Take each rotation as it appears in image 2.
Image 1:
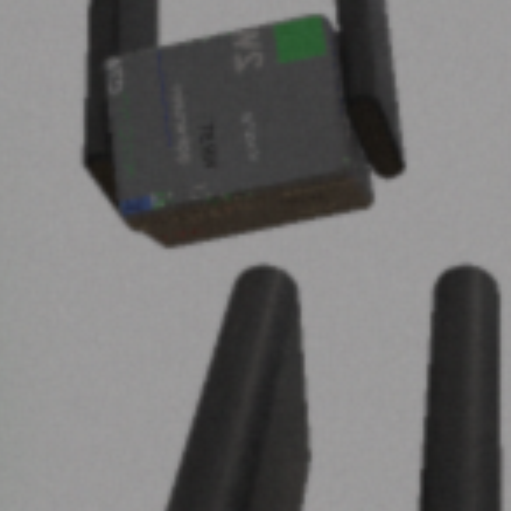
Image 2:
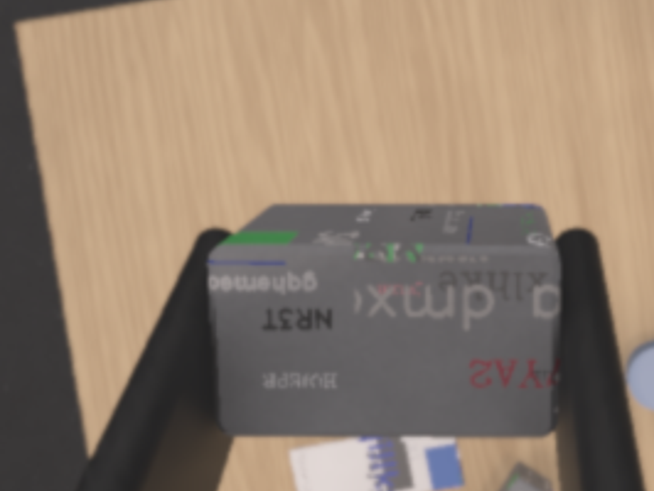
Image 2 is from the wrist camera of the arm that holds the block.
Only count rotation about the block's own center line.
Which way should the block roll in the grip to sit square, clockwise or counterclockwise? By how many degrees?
0°
